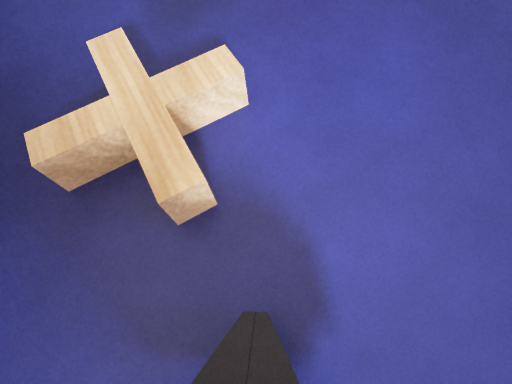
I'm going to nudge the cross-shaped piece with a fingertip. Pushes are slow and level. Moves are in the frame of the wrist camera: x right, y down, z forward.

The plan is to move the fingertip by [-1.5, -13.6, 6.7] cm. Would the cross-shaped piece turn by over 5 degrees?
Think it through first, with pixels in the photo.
The push goes from [256, 322] to [232, 61].
In the photo, it goes mostly up.
The center of mass is at [147, 117]. Projected to the push's height, it's at [151, 124].
The push's line passes right of the center of mass.
Pushing up, right of the center of mass, turns it counterclockwise.
Answer: Yes.
